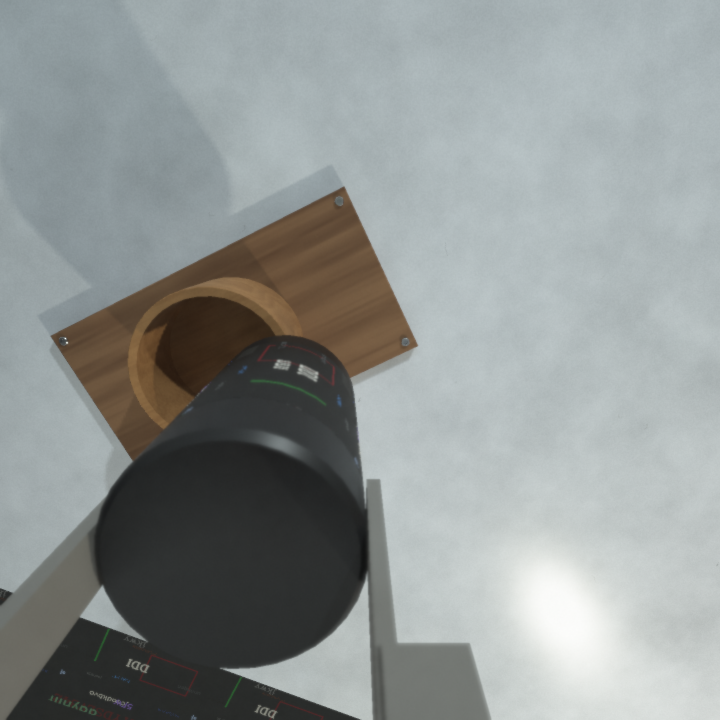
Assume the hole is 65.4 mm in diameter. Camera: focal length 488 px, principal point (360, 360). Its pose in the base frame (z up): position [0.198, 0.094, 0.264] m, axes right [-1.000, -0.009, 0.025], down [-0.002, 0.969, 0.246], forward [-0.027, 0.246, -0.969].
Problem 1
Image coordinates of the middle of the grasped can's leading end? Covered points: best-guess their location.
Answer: (287, 400)
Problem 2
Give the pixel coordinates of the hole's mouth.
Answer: (211, 370)
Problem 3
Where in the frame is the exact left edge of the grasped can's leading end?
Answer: (224, 400)
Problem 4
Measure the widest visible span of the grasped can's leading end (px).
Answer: 125 px
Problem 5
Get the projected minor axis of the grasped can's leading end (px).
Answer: 118 px
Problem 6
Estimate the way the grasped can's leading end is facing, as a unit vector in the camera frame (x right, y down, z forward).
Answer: [-0.04, -0.22, 0.97]
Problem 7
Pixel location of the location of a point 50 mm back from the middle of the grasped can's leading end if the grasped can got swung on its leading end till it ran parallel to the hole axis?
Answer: (270, 446)
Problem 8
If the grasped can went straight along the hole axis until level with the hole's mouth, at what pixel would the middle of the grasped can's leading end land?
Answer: (287, 399)
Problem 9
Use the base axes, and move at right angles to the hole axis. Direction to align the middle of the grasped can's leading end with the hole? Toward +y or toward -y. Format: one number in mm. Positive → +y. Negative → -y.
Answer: -13.6
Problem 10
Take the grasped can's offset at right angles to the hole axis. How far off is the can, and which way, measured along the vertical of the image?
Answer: 13.9 mm toward the bottom
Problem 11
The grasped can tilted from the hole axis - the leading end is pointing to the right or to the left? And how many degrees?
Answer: Left, 1°
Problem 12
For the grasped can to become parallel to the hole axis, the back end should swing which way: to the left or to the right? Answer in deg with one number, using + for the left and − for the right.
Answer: 1
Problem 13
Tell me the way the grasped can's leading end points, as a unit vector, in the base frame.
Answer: [0.01, 0.03, -1.00]
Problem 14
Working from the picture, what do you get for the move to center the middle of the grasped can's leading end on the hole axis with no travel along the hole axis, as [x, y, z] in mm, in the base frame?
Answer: [33.1, -13.6, 0.0]
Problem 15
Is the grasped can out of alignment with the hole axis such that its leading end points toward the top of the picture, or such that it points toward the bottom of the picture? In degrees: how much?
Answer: Down, 1°
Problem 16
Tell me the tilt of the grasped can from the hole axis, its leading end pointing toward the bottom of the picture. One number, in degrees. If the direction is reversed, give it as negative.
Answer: 1
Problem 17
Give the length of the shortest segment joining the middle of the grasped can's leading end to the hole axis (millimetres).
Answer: 35.8 mm
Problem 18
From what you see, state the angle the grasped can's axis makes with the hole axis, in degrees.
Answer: 2°
